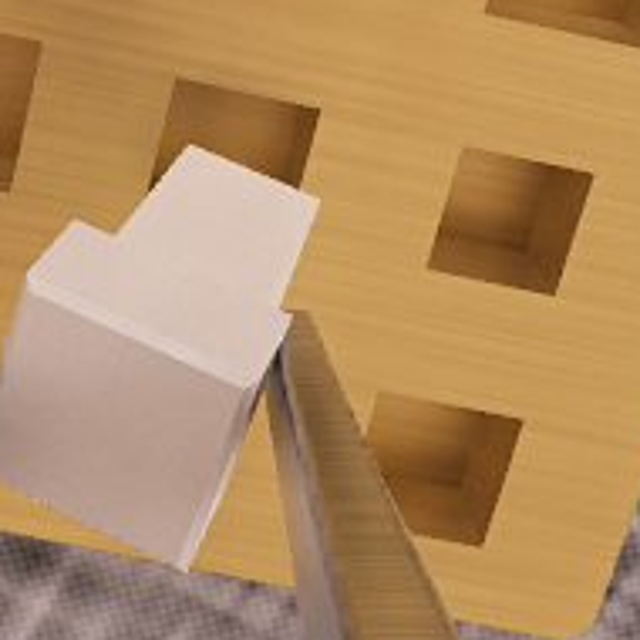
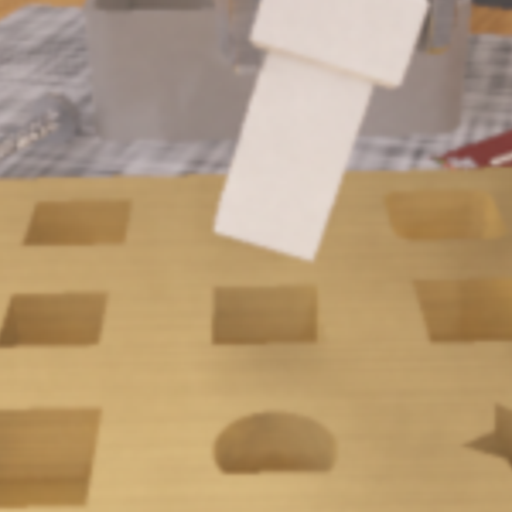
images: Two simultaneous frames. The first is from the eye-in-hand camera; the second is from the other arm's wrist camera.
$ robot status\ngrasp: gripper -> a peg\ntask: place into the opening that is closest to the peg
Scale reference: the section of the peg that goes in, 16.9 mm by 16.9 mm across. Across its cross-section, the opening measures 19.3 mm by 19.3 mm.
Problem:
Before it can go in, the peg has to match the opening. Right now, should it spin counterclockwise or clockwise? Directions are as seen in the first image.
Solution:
counterclockwise
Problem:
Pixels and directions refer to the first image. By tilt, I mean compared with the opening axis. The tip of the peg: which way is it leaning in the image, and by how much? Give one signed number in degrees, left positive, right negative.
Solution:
-19.3°
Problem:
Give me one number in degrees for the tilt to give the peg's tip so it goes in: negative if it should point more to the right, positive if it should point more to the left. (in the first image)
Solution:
+19.3°
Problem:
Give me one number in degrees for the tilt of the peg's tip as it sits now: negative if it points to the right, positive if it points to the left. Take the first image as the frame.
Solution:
-19.3°
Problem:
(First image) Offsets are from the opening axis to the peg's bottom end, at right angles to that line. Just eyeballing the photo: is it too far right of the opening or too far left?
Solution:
It's too far left.
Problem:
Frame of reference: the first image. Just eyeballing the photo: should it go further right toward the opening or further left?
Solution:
It should go further right.
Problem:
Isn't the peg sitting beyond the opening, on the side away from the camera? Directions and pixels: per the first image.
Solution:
Yes
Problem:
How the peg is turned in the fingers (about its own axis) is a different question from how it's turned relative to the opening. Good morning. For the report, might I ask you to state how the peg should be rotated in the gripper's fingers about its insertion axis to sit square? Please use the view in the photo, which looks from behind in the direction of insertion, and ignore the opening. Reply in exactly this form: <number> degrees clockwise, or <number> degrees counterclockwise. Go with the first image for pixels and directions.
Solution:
16.8 degrees counterclockwise
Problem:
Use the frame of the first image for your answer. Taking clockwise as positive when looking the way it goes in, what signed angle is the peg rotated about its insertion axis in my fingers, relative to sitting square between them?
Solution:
16.8°
